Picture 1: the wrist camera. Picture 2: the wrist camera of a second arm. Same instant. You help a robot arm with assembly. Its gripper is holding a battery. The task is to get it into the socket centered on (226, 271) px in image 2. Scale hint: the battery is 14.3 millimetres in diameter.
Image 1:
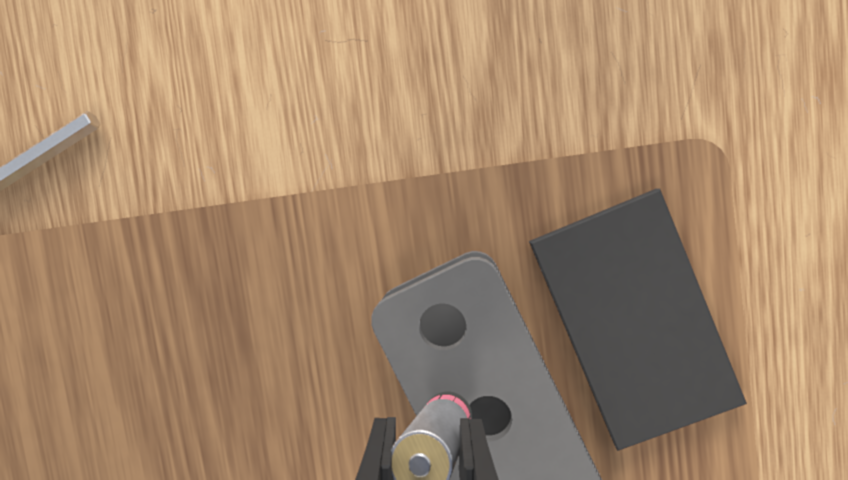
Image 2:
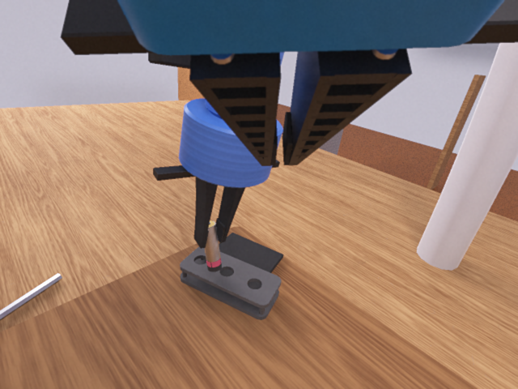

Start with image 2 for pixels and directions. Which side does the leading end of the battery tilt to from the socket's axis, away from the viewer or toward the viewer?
toward

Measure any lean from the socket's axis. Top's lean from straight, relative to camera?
6° away from the camera.

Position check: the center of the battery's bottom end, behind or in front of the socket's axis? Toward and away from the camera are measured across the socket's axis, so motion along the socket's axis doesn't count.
in front

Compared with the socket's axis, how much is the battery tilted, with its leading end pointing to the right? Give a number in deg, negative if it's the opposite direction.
9

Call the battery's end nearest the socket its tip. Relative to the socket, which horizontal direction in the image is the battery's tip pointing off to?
Right

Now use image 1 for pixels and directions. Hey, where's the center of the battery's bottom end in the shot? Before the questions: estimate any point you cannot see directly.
[448, 415]

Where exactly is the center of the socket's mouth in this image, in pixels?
[488, 418]

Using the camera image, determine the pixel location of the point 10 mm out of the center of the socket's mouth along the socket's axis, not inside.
[489, 431]

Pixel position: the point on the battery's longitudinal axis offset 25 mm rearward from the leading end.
[436, 435]

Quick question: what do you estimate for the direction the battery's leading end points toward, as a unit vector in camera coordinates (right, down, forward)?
[0.17, 0.07, 0.98]

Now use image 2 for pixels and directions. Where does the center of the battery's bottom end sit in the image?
[214, 267]

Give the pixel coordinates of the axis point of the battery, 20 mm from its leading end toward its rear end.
[212, 251]

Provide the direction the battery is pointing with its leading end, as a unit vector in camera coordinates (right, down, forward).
[0.07, 0.92, 0.39]

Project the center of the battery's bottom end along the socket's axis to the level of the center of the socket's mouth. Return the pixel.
[214, 273]

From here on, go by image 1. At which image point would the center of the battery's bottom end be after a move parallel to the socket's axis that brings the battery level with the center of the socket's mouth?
[449, 405]

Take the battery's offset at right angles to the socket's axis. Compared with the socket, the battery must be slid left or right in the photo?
Right
